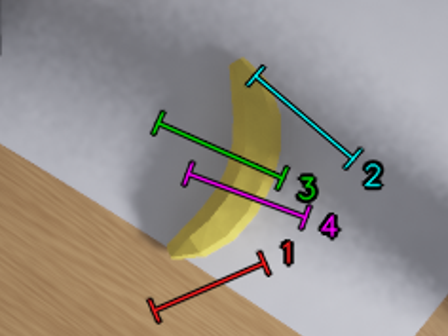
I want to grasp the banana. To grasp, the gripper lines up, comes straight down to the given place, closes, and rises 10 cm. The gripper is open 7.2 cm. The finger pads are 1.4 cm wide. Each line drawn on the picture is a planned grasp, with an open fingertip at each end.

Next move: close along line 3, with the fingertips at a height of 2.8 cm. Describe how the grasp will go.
The fingers miss it, and close on air.
